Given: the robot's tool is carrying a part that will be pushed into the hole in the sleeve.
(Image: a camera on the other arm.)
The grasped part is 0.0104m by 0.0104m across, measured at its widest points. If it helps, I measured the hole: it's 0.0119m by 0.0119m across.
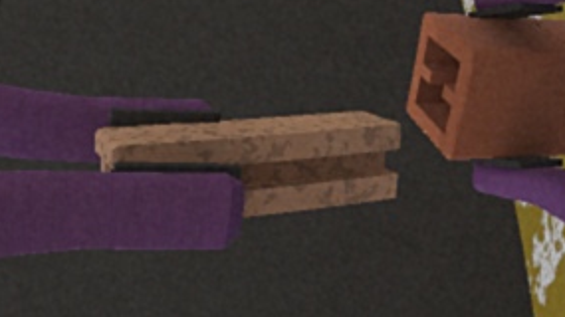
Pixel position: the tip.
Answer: (381, 152)
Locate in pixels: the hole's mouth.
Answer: (436, 83)
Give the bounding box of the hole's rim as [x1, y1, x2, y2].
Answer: [416, 35, 459, 134]
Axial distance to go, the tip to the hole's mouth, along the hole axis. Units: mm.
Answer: 12 mm
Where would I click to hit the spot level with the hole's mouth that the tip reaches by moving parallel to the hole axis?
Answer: (454, 151)
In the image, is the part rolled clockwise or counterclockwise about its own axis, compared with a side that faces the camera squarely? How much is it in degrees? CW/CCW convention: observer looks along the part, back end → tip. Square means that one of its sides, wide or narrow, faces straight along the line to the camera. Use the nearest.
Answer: Clockwise, 16°
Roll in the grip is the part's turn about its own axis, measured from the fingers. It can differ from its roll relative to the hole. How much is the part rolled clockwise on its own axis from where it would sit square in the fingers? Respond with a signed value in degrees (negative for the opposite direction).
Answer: -15
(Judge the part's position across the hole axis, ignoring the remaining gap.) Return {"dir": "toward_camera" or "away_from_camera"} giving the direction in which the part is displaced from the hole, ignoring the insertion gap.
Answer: {"dir": "toward_camera"}
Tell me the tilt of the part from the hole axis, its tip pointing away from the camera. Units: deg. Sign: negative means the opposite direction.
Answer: 10
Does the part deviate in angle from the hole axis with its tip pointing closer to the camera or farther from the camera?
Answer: Farther
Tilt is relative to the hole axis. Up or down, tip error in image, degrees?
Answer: Up 4°
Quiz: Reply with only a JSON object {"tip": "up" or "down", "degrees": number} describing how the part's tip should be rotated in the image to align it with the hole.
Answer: {"tip": "down", "degrees": 4}
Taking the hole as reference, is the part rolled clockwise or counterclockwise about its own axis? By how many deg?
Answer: Counterclockwise, 15°
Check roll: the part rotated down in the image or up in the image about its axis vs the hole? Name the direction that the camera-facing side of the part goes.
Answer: Up
